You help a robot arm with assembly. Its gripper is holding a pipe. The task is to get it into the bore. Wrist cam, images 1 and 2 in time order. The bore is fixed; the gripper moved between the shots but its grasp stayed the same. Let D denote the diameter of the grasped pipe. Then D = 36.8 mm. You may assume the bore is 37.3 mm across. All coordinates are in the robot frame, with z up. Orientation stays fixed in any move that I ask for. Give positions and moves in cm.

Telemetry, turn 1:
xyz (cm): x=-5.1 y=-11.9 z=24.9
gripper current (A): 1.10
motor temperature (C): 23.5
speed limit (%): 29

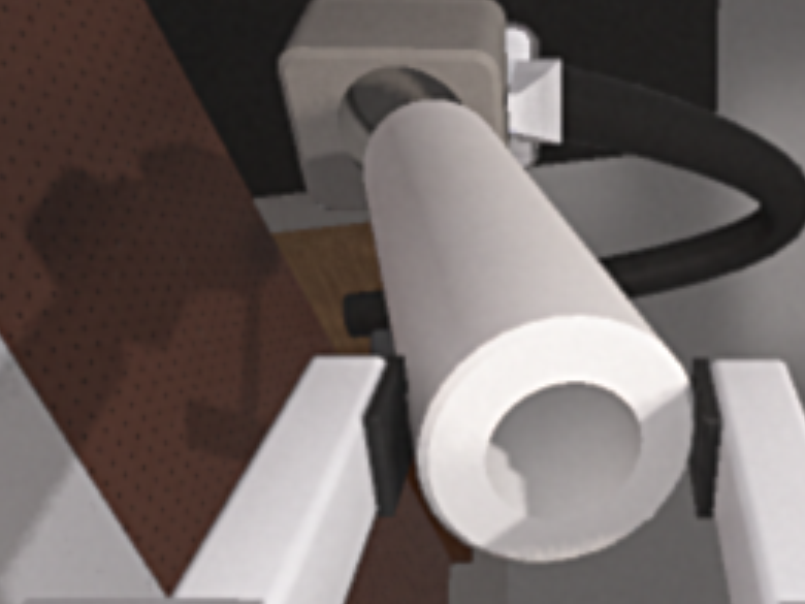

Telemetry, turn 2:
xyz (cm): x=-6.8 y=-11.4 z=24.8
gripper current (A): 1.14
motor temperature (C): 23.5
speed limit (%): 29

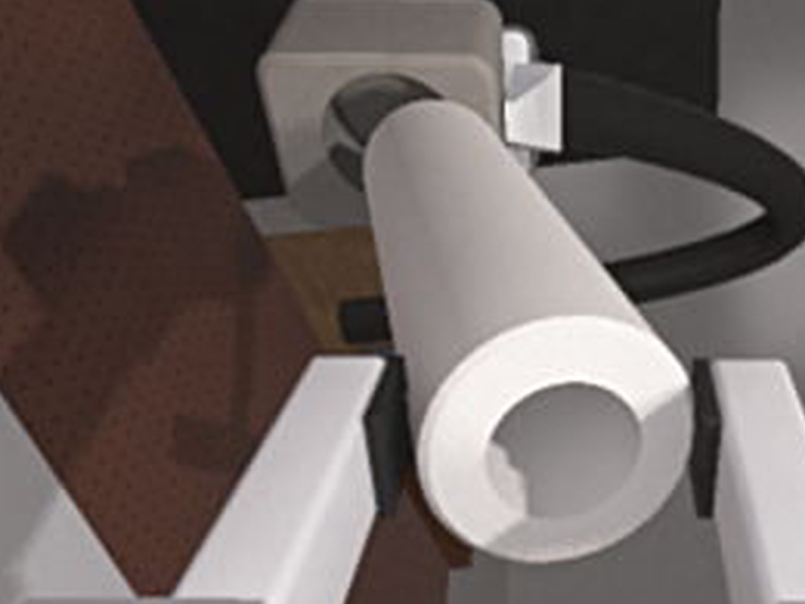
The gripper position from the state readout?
x=-6.8 y=-11.4 z=24.8
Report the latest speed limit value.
29%
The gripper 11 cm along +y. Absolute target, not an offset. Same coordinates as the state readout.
x=-6.8 y=-0.4 z=24.8
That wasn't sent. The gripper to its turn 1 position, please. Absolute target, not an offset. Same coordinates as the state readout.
x=-5.1 y=-11.9 z=24.9
